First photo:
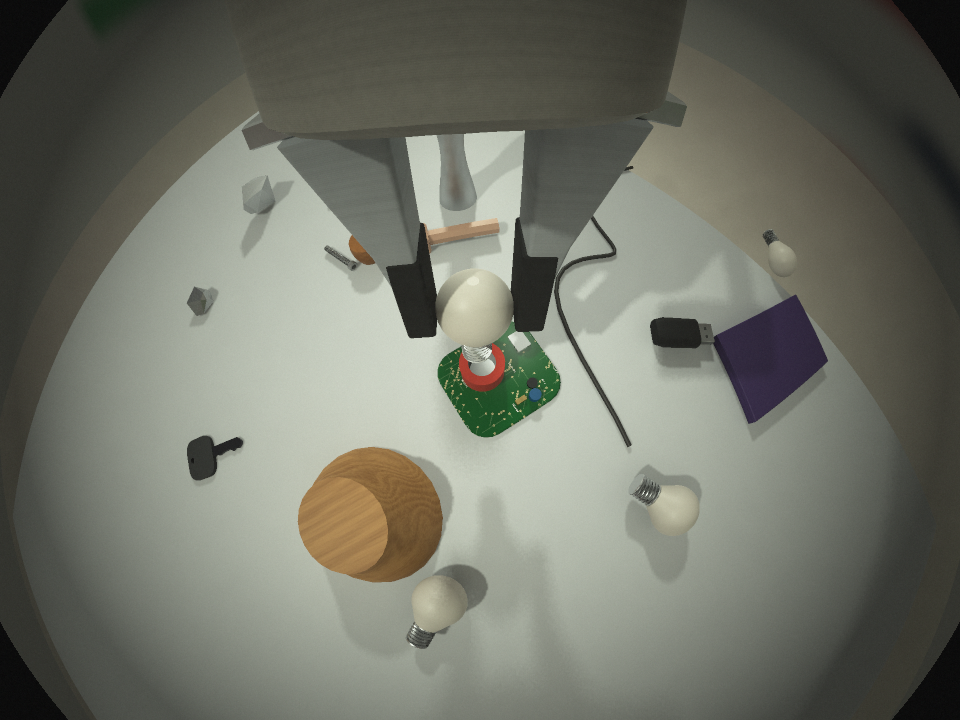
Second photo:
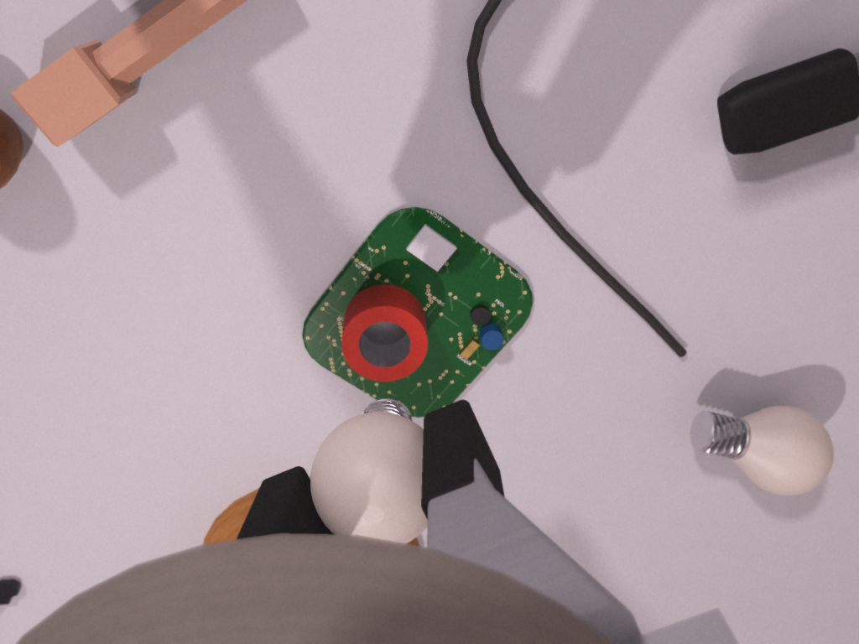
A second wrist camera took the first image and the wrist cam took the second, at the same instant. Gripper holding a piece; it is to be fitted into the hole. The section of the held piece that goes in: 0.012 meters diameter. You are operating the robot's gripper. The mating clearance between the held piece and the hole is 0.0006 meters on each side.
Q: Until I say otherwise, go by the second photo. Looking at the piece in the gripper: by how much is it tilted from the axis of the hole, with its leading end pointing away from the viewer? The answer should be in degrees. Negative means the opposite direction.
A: +11

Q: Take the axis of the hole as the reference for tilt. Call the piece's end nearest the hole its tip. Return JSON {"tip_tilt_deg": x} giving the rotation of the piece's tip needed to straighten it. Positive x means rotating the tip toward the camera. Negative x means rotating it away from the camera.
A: {"tip_tilt_deg": 11}
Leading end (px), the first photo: (476, 350)
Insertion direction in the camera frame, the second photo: [-0.06, -0.45, 0.89]
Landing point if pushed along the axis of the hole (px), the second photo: (386, 360)
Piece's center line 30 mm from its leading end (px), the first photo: (474, 301)
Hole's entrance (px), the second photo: (384, 344)
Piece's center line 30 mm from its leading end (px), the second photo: (377, 487)
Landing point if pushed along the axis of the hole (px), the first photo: (479, 371)
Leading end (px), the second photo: (386, 421)
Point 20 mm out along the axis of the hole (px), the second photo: (384, 386)

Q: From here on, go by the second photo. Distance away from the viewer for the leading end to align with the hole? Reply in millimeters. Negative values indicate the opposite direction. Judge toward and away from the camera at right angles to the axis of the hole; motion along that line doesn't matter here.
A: -4.5
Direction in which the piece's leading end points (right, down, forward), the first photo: [0.02, 0.50, 0.87]

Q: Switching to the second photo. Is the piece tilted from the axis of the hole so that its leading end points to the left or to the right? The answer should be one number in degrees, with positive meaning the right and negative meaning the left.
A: +4

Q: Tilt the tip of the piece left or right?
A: Left
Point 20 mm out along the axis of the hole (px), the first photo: (480, 347)
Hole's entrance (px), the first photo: (481, 362)
